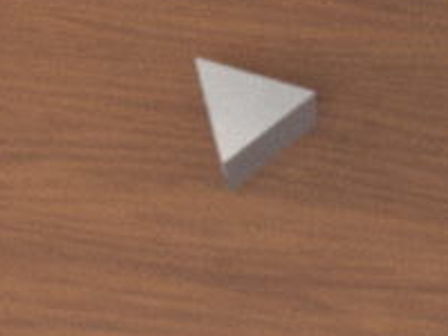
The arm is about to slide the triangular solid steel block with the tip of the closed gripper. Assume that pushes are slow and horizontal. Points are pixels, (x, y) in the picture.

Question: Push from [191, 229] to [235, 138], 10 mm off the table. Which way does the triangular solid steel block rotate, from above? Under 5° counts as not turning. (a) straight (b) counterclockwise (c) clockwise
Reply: b
